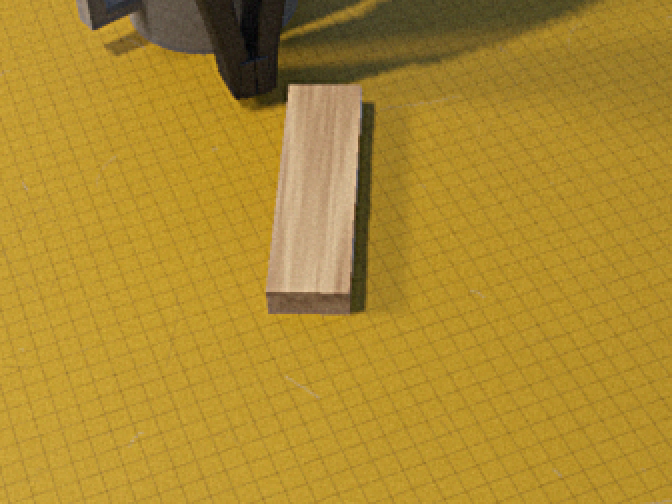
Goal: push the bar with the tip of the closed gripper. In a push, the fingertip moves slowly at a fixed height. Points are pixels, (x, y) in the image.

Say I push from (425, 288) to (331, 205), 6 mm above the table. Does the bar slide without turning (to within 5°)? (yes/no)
no
